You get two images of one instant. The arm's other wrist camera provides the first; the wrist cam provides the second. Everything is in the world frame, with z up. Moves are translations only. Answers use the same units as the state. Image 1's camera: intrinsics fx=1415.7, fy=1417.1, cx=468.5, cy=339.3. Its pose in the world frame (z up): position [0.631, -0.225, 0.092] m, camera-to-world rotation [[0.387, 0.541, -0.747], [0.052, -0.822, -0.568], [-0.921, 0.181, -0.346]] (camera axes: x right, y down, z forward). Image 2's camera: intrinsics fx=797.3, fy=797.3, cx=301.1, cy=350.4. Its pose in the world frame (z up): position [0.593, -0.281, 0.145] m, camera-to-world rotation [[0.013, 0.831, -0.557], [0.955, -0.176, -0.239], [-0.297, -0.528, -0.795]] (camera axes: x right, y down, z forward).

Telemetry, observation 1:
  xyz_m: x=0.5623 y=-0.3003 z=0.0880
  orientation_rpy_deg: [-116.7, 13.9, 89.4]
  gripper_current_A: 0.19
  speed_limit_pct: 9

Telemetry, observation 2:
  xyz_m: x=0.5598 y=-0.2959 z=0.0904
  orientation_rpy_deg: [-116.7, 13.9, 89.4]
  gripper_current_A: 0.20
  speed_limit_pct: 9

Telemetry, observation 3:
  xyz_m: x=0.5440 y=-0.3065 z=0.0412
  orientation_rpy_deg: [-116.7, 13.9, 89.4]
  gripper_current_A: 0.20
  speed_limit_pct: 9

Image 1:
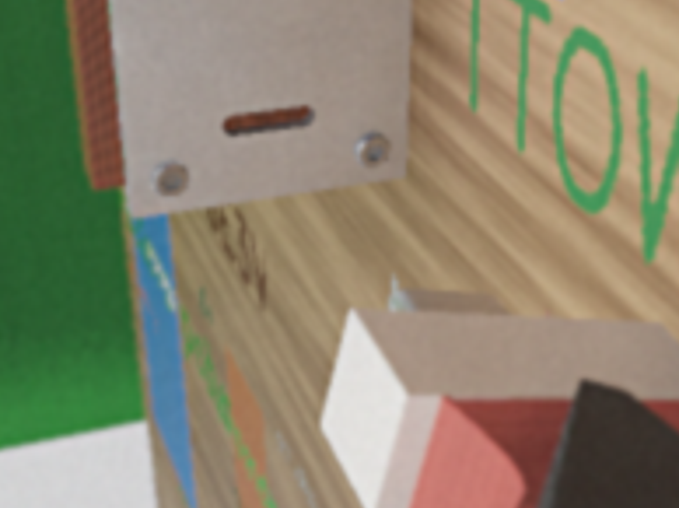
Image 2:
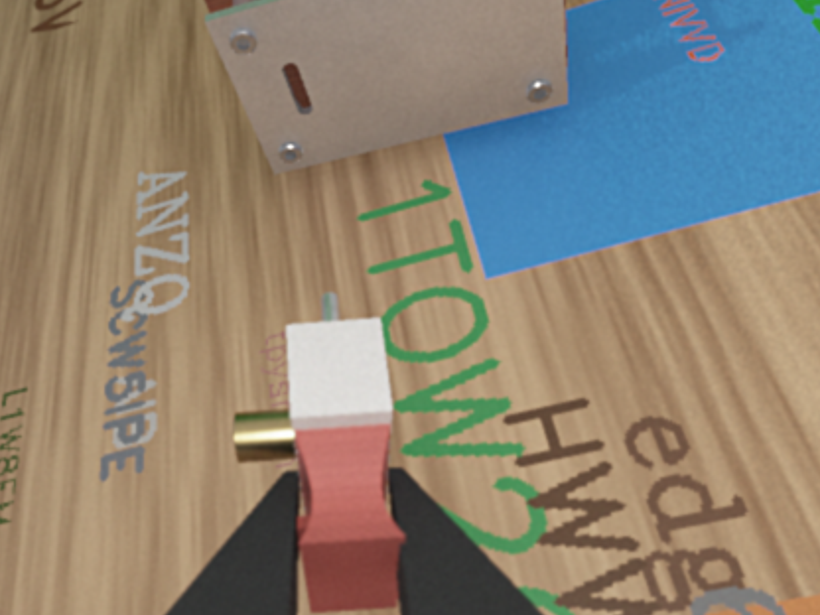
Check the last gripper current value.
0.20 A
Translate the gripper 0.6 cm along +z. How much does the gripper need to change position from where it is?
x=0.0000 y=0.0000 z=0.0060
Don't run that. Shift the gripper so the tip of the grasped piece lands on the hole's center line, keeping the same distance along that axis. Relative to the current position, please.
x=0.0000 y=-0.0038 z=0.0035
